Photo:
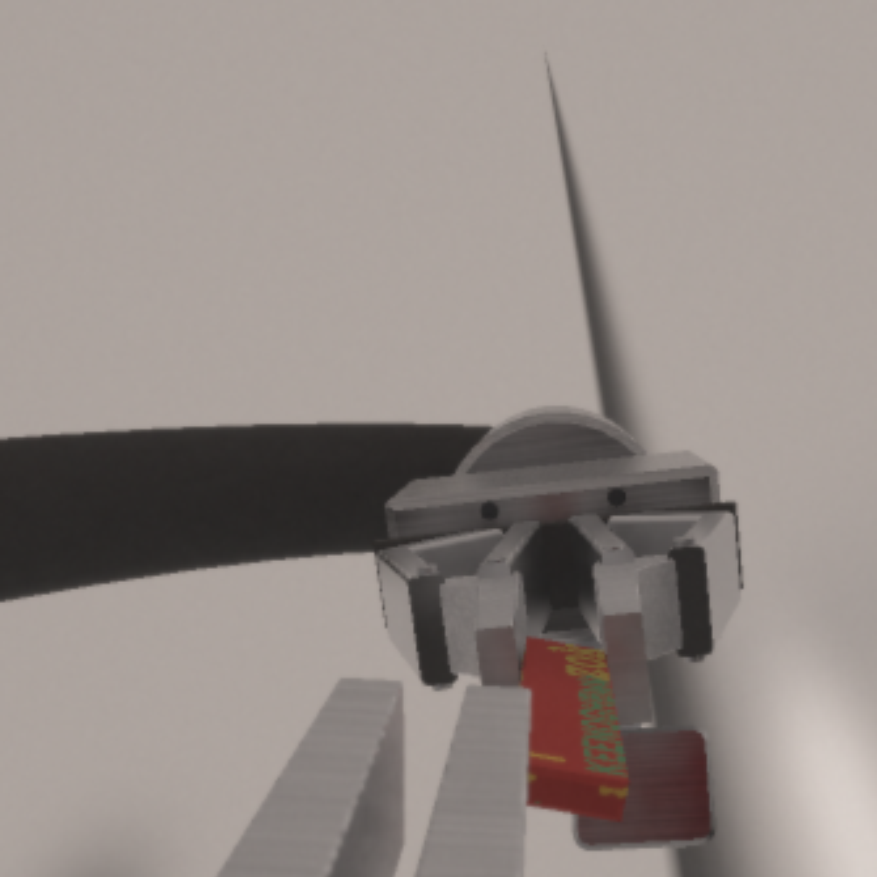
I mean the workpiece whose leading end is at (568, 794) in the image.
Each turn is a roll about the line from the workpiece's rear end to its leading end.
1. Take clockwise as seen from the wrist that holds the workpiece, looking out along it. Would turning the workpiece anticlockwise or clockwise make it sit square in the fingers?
clockwise

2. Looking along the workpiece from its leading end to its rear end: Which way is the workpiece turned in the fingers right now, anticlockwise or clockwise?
clockwise

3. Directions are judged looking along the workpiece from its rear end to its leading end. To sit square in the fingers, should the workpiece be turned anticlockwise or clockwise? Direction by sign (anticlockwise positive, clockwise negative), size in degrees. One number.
-17
